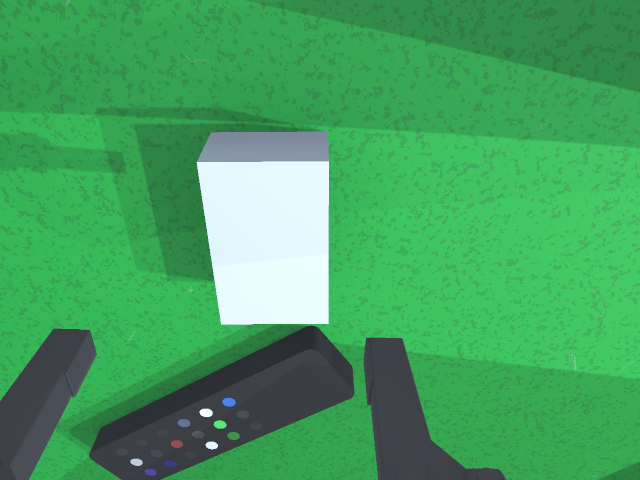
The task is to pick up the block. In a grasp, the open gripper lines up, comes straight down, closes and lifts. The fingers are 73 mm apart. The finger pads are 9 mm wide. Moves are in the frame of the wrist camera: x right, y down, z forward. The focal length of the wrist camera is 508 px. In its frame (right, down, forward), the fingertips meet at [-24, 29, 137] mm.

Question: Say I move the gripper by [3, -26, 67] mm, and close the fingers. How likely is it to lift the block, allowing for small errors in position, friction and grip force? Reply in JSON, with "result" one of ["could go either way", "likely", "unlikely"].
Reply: {"result": "could go either way"}
